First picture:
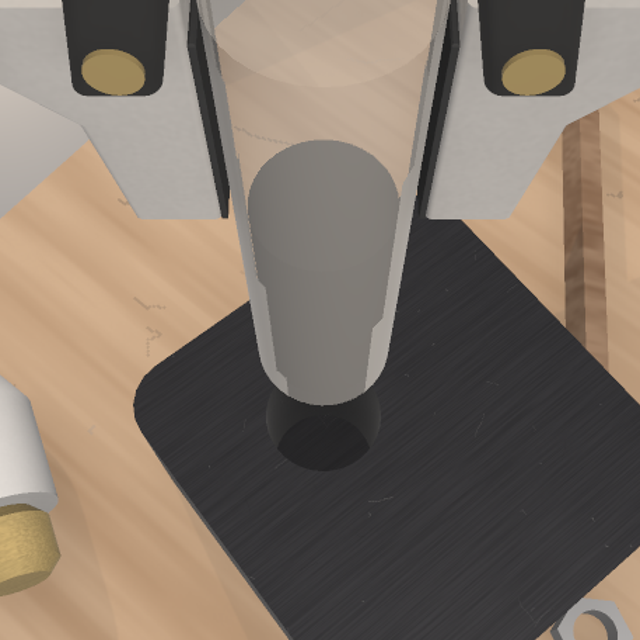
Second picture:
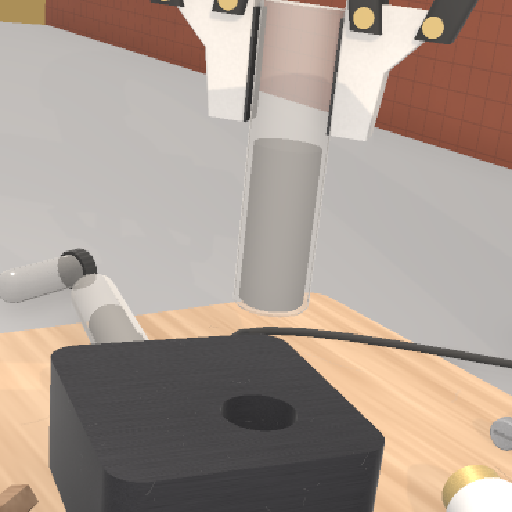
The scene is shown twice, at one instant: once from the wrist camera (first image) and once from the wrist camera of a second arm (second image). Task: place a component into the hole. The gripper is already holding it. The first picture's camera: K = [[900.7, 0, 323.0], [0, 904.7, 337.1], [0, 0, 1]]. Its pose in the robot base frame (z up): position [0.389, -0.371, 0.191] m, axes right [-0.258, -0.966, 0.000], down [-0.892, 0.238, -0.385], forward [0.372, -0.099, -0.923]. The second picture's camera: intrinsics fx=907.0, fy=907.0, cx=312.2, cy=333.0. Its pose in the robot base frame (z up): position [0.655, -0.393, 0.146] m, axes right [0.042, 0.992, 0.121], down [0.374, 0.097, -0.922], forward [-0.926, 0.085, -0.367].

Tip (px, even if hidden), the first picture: x=323, y=346
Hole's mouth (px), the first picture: x=323, y=414
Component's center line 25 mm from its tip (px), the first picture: x=323, y=269
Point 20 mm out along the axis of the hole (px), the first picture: x=323, y=376
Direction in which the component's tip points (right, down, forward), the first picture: [0.00, 0.39, 0.92]
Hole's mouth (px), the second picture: x=259, y=412
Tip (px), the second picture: x=270, y=304
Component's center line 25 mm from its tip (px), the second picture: x=281, y=209
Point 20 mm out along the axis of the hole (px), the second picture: x=266, y=343
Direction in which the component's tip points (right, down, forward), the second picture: [-0.12, 0.92, 0.37]
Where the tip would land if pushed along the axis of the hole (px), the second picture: x=258, y=413
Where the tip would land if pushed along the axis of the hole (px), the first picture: x=323, y=410
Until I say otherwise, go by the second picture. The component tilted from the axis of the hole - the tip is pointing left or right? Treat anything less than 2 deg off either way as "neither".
neither
